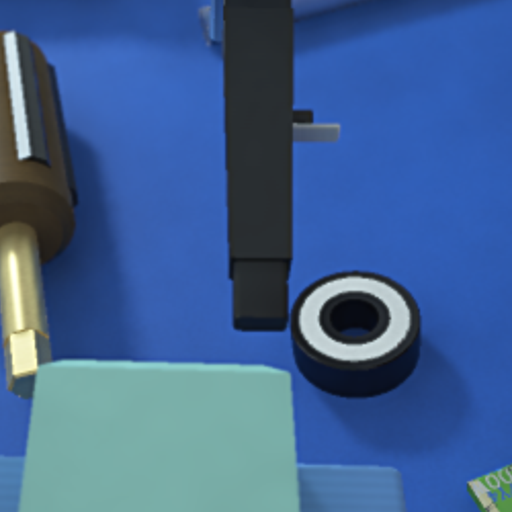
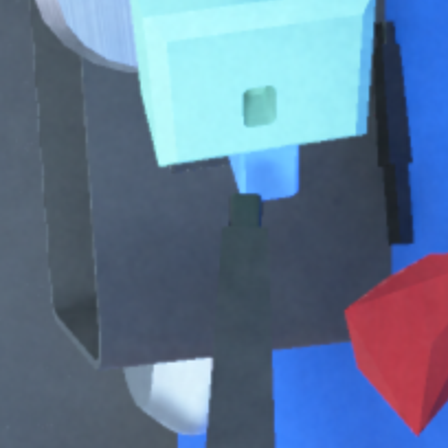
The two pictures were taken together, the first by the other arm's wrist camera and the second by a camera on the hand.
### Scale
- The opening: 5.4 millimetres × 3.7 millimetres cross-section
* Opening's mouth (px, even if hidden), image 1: (185, 425)
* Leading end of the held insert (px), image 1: (260, 324)
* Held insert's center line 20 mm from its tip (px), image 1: (258, 142)
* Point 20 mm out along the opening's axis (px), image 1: (187, 253)
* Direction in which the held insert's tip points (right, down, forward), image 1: [-0.03, 0.87, -0.49]
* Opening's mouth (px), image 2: (259, 106)
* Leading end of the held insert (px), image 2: (245, 209)
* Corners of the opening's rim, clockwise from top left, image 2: (242, 89), (276, 84), (276, 123), (243, 128)
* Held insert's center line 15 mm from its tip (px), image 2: (243, 314)
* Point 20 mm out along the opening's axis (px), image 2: (304, 231)
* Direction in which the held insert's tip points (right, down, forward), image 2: [0.01, -0.73, 0.68]
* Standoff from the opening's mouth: 9 mm
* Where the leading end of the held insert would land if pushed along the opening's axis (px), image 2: (229, 158)
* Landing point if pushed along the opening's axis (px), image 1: (264, 405)
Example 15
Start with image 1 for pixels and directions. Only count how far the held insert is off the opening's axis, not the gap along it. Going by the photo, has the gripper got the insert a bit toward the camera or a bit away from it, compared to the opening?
A bit toward the camera, 3 mm.
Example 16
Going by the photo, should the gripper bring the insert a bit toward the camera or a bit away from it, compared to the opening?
A bit away from the camera, 3 mm.
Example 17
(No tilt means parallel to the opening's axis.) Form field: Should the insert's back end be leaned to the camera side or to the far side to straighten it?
The back end should be leaned 13° to the far side.
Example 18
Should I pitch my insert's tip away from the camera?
No.
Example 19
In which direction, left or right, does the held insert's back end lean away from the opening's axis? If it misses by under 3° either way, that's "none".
none
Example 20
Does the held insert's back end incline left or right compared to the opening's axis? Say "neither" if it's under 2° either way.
neither
